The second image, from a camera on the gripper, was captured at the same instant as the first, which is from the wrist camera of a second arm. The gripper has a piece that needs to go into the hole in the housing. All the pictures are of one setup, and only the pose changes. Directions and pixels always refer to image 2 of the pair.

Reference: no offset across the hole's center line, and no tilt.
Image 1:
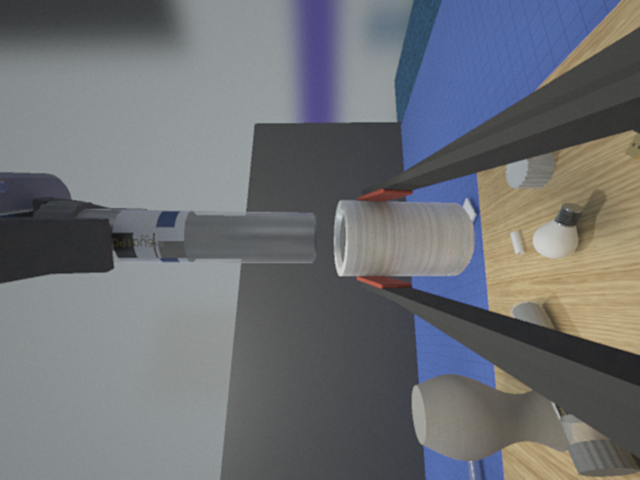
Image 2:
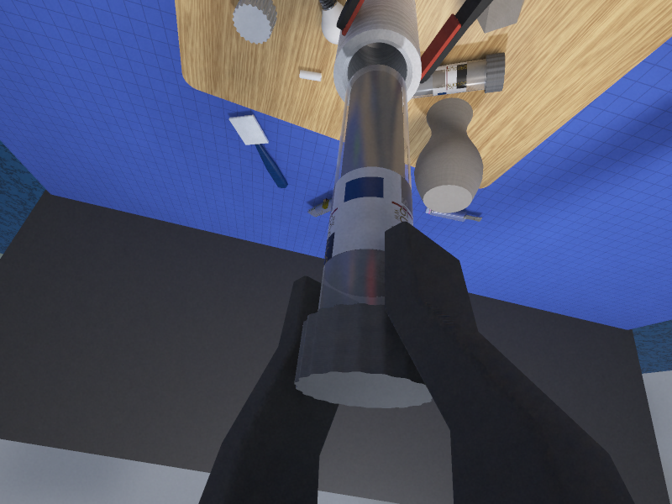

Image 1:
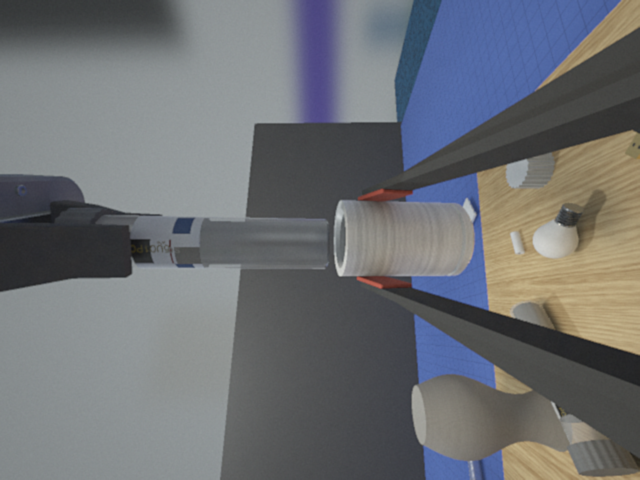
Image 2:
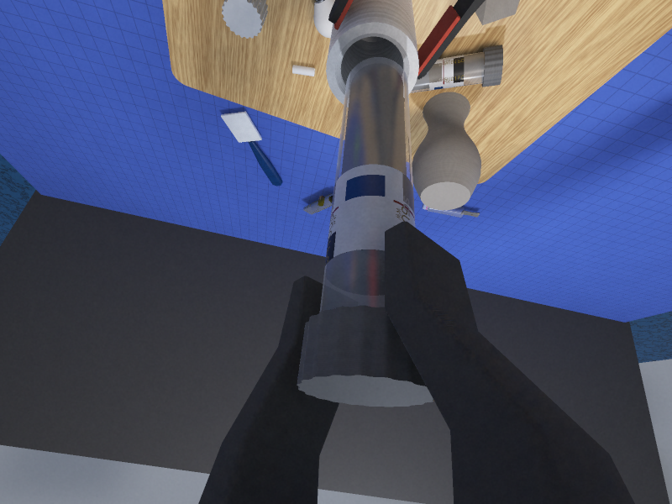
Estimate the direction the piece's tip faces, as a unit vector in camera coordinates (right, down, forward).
[0.08, -0.84, 0.54]

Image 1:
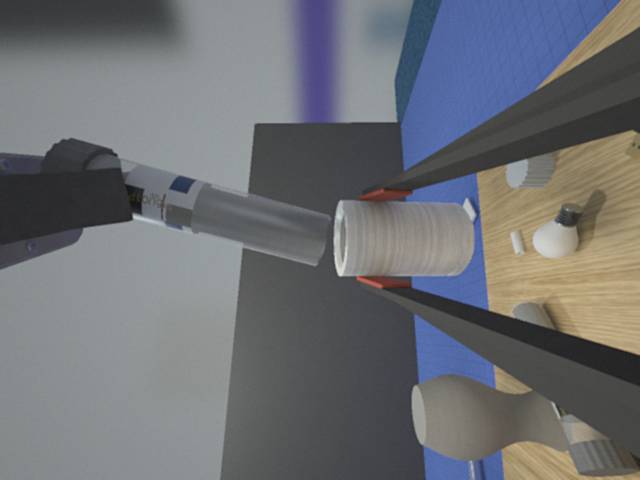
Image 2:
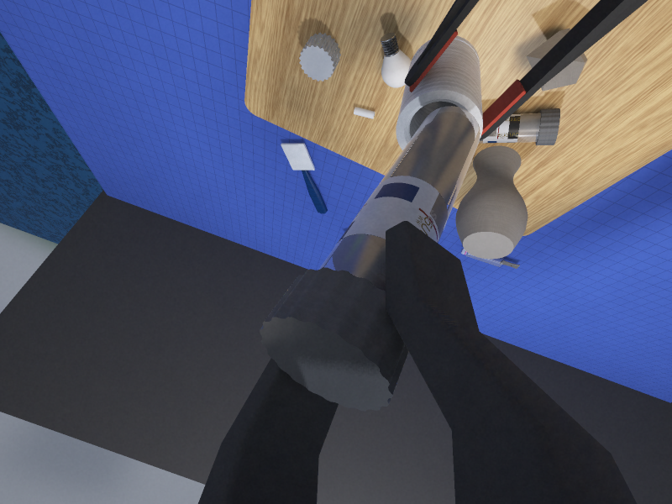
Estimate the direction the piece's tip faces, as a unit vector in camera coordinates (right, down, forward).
[0.44, -0.63, 0.64]

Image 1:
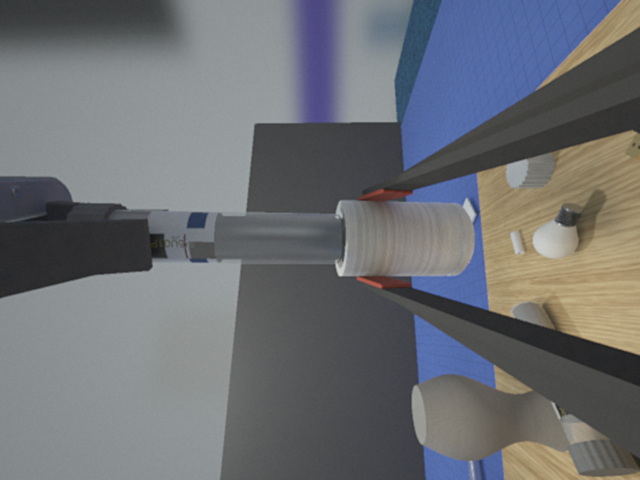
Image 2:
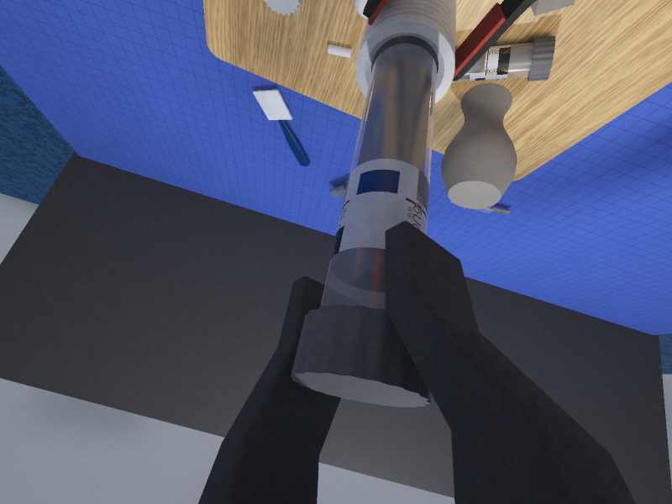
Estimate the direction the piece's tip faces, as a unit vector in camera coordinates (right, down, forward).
[0.18, -0.85, 0.49]
